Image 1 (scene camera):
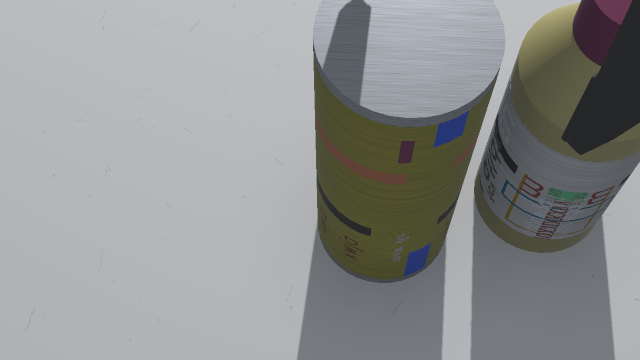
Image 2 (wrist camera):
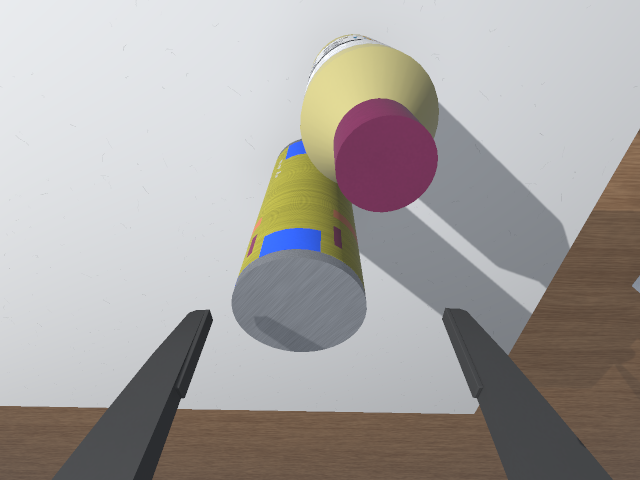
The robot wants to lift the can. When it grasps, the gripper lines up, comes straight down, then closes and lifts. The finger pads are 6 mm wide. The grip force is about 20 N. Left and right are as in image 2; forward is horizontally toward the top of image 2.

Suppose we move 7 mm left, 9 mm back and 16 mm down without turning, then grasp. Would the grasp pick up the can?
Yes

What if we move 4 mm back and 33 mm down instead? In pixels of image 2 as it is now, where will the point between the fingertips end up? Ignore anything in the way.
[326, 262]

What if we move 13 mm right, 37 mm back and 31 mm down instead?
[352, 316]
